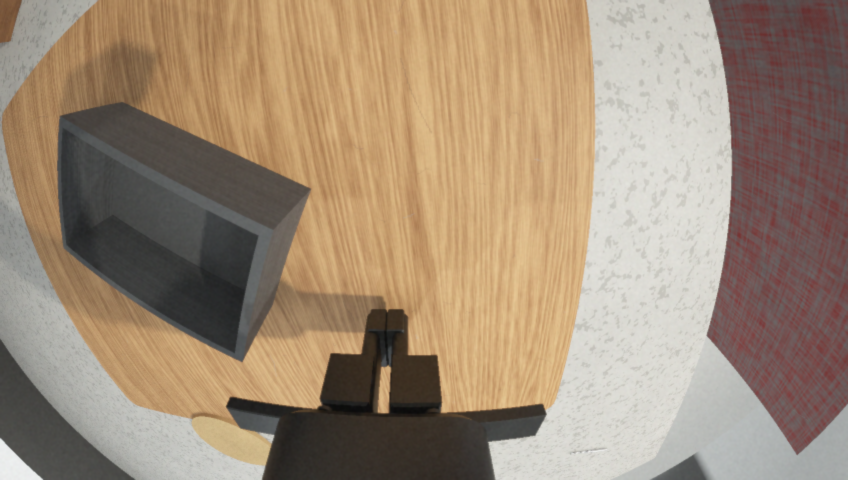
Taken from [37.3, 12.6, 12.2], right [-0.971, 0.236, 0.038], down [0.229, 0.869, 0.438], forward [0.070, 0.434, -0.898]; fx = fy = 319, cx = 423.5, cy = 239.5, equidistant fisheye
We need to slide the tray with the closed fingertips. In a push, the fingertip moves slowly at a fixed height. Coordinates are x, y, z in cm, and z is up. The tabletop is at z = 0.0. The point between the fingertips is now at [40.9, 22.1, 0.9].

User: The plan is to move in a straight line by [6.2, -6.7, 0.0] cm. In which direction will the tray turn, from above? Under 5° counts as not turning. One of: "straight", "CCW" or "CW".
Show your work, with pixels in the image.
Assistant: The push goes from [388, 328] to [214, 233].
In the image, it goes mostly left.
The center of mass is at [167, 216]. Projected to the push's height, it's at [176, 210].
The push's line passes through the center of mass.
Pushing left, through the center of mass, slides it with almost no turn.
Answer: straight
